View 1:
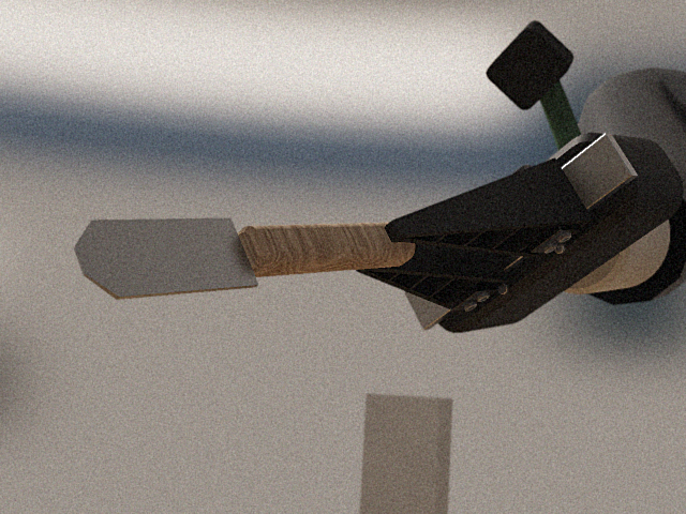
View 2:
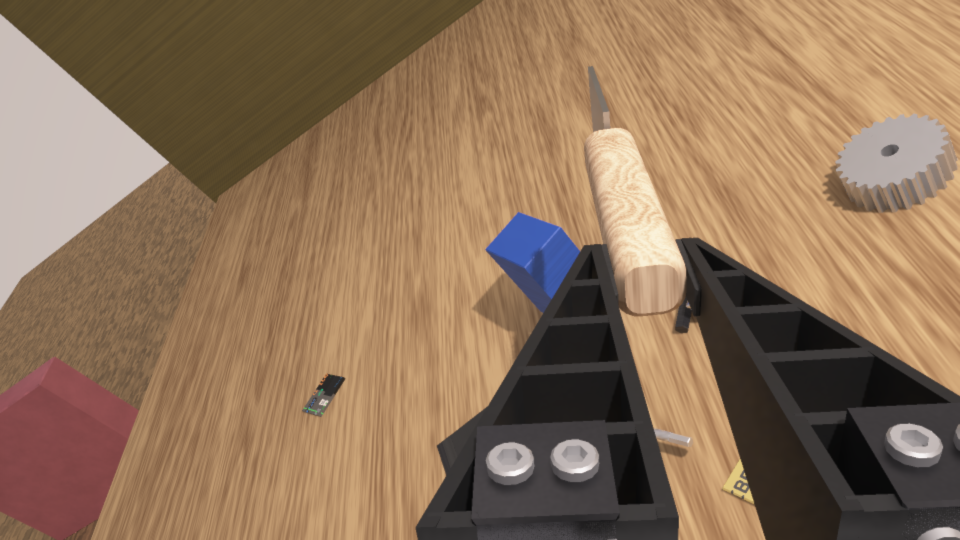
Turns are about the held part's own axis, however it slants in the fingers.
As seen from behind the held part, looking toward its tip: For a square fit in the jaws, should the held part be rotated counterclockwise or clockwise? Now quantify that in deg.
clockwise, 3 degrees
